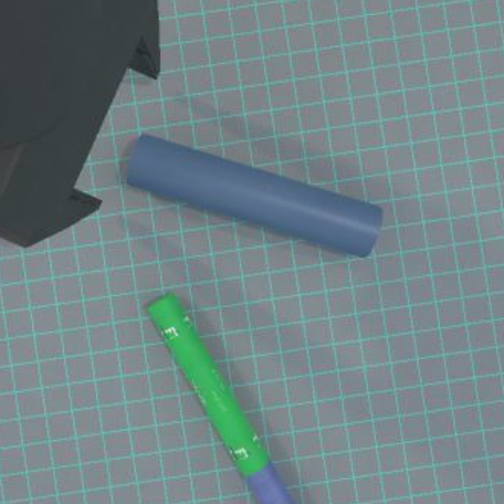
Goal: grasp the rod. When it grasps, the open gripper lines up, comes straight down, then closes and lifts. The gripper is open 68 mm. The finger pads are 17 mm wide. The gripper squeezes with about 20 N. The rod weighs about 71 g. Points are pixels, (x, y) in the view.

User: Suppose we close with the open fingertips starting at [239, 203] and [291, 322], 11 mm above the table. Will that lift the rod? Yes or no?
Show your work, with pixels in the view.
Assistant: Way in: a finger hits the rod at [255, 194].
Answer: No
